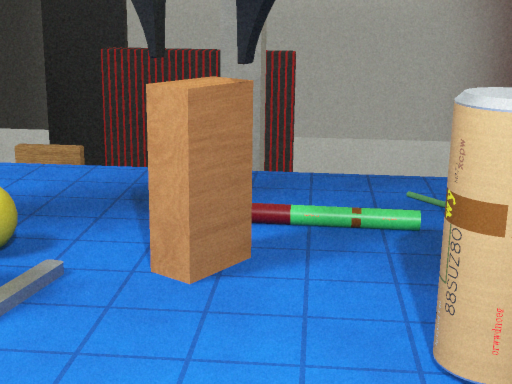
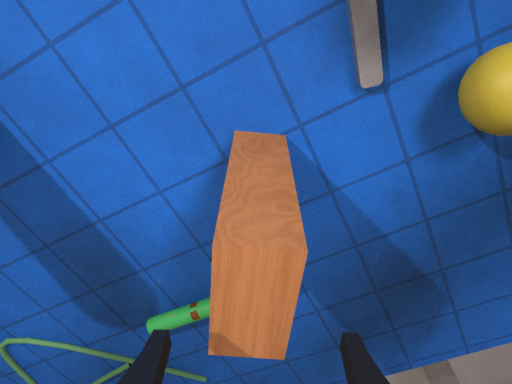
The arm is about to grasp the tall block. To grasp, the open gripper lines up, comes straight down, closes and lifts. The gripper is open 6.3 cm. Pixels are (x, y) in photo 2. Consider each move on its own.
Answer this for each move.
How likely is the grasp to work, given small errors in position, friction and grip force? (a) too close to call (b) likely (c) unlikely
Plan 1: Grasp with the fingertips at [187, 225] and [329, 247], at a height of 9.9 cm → b
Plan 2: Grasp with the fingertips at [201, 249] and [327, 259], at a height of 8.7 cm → b
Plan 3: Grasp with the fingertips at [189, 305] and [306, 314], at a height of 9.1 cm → a
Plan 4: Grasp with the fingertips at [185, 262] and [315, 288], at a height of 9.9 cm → b
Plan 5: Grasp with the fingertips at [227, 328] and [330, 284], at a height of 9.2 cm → c
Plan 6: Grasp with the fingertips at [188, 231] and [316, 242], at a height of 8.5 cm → b
